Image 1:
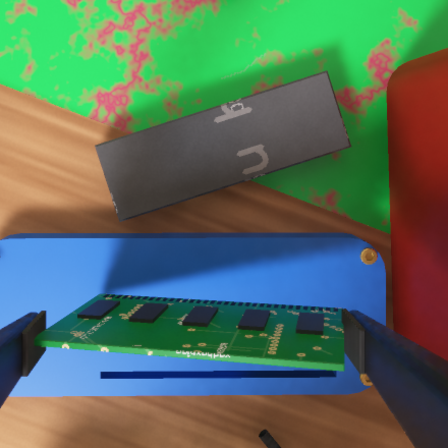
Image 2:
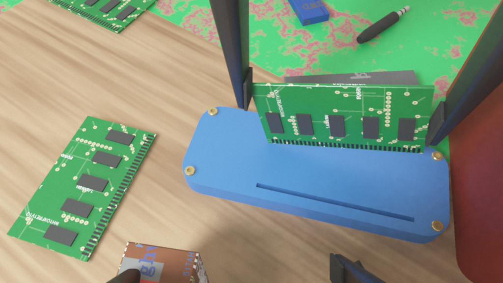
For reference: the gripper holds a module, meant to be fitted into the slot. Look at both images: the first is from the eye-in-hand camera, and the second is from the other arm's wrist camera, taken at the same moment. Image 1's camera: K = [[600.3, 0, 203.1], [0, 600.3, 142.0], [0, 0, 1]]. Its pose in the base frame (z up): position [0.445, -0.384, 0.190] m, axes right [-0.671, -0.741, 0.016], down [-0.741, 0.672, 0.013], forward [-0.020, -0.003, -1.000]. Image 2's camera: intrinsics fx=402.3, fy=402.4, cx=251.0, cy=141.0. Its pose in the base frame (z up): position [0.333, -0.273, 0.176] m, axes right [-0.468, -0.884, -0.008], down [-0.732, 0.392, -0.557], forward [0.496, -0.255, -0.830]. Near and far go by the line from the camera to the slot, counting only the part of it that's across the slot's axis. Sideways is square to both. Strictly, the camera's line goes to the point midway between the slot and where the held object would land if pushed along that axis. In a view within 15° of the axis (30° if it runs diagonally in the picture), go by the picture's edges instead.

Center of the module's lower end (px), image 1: (216, 303)
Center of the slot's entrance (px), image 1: (218, 374)
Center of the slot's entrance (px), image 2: (333, 201)
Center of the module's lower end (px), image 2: (341, 146)
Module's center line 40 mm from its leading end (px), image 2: (334, 87)
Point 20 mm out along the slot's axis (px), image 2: (340, 180)
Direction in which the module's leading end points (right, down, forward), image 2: [0.23, 0.59, 0.77]
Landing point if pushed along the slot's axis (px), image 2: (337, 157)
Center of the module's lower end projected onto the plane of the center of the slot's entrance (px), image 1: (214, 294)
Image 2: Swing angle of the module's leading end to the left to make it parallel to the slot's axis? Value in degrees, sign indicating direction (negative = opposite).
+13.3
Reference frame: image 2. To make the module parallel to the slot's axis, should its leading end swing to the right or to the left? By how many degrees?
Left, 13.3°
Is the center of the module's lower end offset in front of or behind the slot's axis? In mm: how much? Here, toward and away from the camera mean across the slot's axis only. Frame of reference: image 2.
Behind, 24 mm
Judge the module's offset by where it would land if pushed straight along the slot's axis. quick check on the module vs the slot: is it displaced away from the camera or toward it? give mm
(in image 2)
away from the camera, 24 mm
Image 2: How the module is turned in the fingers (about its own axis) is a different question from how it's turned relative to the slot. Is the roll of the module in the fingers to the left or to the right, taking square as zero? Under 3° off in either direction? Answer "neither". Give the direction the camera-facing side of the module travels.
neither
